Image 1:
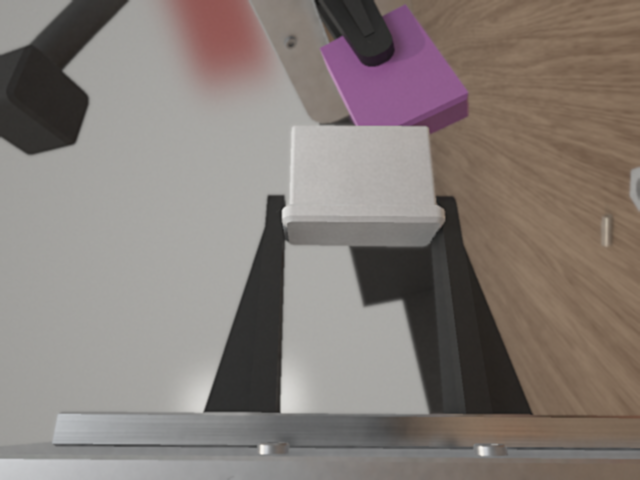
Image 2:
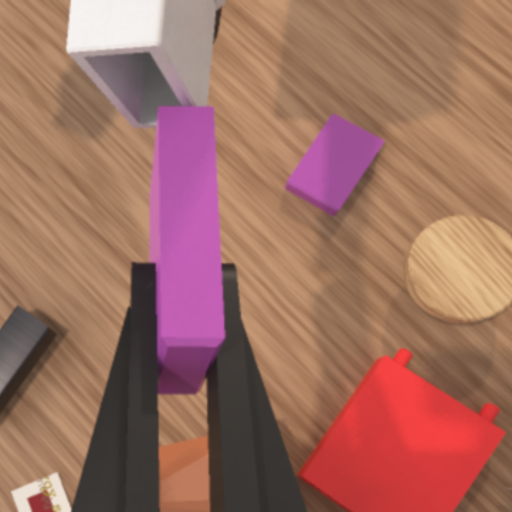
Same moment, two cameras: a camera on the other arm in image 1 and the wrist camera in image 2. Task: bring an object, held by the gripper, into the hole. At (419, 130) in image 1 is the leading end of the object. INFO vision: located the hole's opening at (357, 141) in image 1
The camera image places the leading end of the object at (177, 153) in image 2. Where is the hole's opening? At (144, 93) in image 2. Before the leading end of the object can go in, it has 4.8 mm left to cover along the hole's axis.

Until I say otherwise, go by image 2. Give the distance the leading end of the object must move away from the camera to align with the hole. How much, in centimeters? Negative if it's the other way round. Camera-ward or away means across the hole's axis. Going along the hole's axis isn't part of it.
-1.52
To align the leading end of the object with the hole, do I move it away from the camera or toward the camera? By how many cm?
1.52 cm toward
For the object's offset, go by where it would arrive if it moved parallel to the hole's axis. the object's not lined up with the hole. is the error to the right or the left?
to the right
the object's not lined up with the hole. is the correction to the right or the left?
to the left
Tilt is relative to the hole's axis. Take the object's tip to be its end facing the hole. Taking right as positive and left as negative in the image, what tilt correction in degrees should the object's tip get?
5°
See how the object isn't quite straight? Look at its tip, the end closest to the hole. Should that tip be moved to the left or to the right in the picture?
Right
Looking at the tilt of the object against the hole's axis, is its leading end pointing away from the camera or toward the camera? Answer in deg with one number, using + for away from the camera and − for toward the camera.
20
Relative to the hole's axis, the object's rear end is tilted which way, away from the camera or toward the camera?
Toward
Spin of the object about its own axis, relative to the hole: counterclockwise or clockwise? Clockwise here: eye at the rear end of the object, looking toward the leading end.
Clockwise
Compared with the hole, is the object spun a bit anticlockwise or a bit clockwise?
clockwise
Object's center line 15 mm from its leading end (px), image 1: (397, 93)
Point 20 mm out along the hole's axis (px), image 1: (355, 77)
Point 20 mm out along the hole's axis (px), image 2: (132, 218)
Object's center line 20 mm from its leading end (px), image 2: (180, 252)
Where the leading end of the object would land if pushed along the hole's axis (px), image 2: (180, 127)
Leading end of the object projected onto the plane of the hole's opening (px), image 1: (421, 146)
